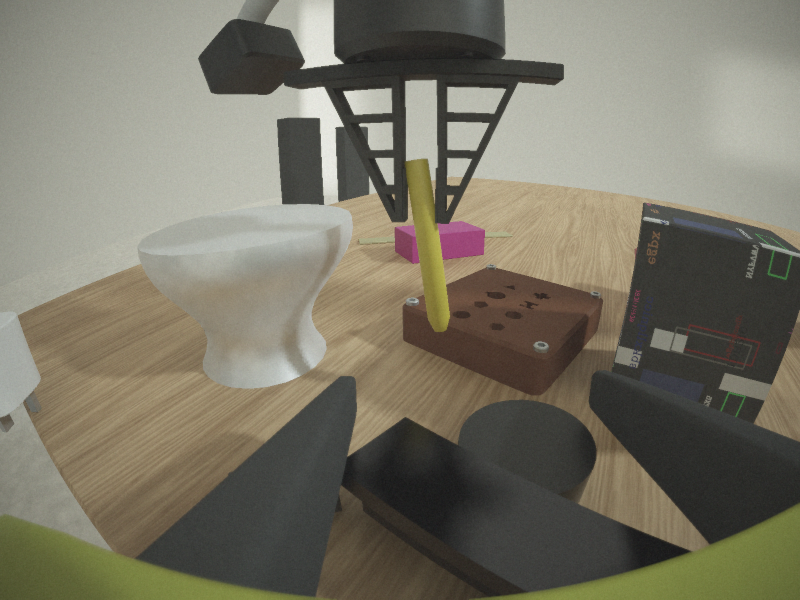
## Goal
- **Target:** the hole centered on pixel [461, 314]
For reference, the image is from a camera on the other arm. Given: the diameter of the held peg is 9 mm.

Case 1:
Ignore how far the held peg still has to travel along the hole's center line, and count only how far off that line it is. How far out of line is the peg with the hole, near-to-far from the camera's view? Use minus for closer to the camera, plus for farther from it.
-35.4 mm

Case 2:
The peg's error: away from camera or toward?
Toward the camera.

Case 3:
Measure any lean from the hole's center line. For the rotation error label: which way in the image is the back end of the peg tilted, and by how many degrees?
Left, 9°

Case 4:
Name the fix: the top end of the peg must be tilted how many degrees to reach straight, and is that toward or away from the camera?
5 degrees toward the camera

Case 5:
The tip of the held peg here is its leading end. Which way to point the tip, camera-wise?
Away from the camera.

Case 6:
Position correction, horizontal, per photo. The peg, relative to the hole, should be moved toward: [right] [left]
Right

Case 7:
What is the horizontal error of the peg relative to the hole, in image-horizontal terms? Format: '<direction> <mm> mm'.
left 9.2 mm
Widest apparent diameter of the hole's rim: 18 px
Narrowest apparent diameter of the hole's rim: 8 px
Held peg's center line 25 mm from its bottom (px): (432,270)
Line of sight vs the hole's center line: 65°
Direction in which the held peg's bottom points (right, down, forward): [0.15, 0.94, 0.29]
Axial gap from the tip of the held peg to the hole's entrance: 9.1 mm
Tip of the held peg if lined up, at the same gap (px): (462,297)
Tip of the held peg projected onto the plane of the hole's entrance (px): (439,349)
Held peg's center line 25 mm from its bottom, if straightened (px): (442,271)
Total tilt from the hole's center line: 10°
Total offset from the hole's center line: 36.6 mm
